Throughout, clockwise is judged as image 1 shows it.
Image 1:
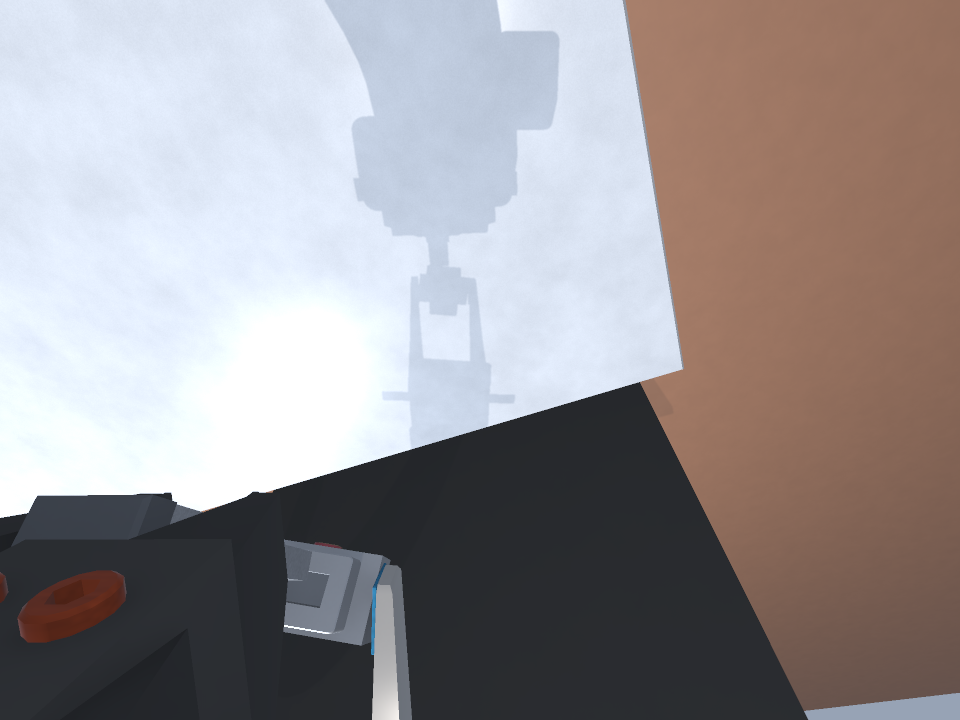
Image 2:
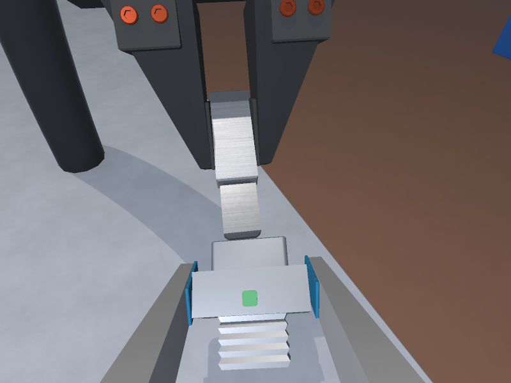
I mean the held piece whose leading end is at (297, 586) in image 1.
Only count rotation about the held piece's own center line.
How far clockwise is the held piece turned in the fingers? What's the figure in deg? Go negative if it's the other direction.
6
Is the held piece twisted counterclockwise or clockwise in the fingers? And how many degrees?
6° clockwise
